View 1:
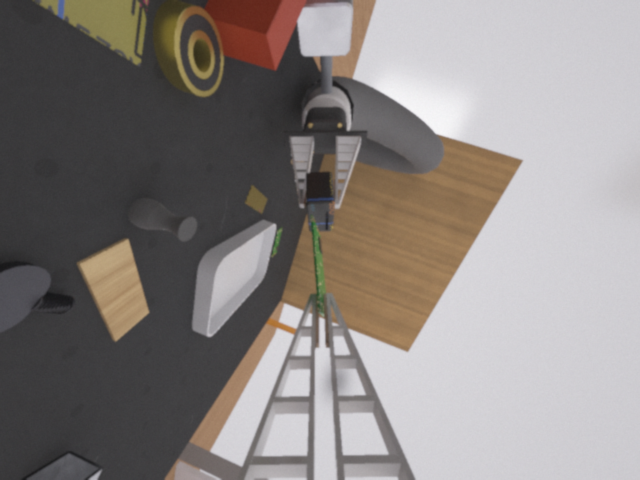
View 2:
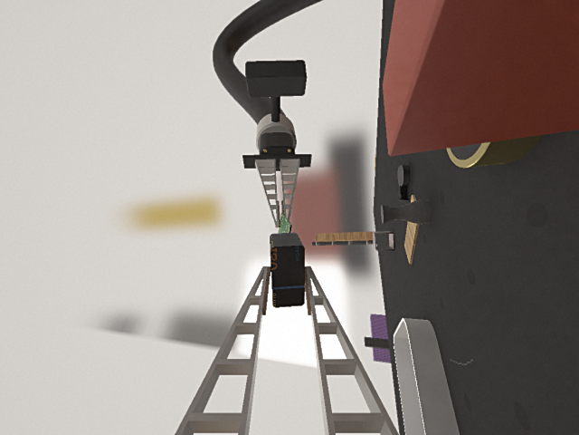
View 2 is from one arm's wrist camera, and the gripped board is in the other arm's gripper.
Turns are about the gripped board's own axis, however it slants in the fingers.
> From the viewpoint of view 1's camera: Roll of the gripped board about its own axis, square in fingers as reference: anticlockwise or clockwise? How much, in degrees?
anticlockwise, 11°
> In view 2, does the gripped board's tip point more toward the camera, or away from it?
toward
